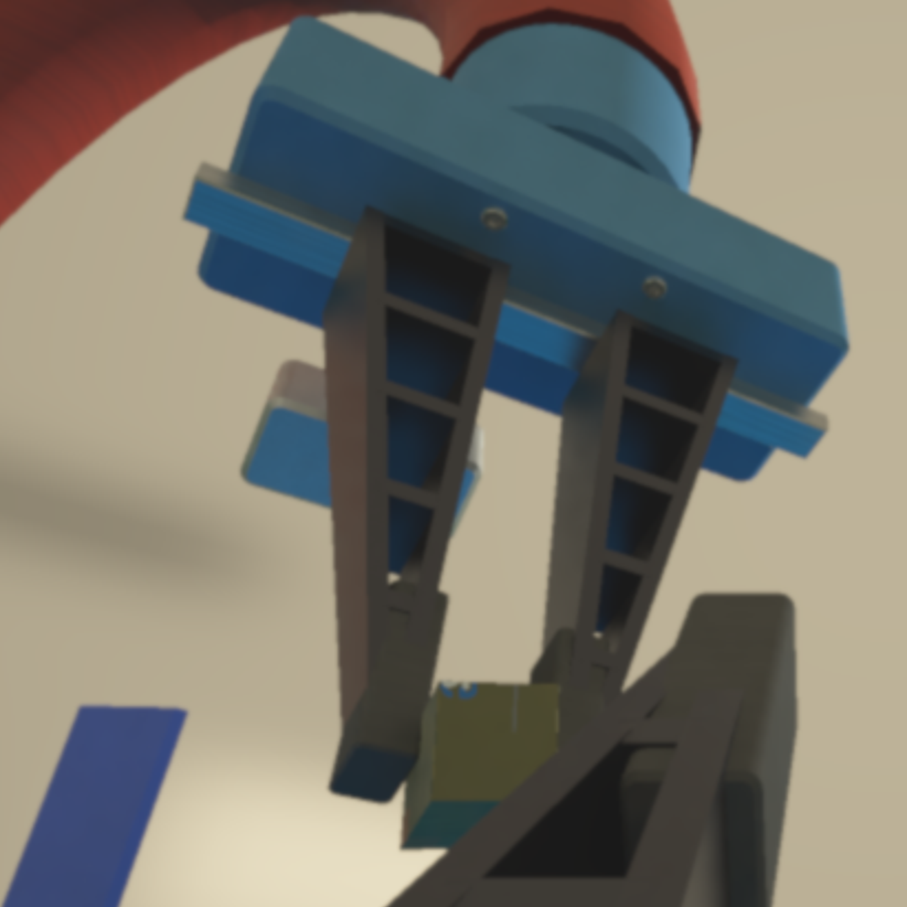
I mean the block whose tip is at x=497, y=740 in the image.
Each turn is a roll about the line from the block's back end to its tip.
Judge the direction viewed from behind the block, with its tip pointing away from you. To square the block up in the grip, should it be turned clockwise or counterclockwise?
Counterclockwise
